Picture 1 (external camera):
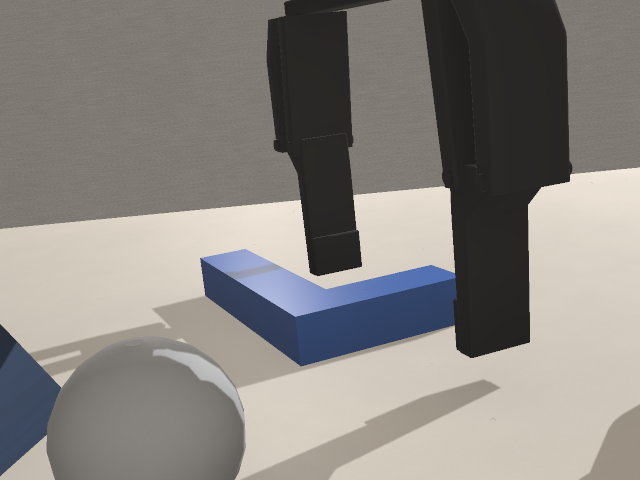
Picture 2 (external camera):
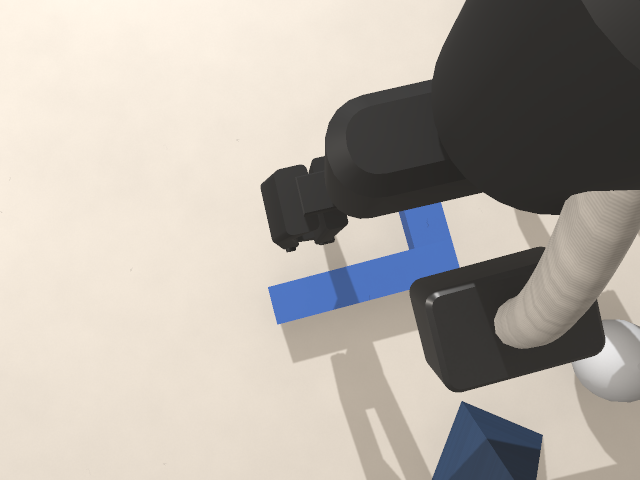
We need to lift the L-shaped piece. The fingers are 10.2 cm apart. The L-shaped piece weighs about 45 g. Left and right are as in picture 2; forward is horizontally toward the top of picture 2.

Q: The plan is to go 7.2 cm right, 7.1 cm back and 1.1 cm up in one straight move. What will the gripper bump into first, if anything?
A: The L-shaped piece
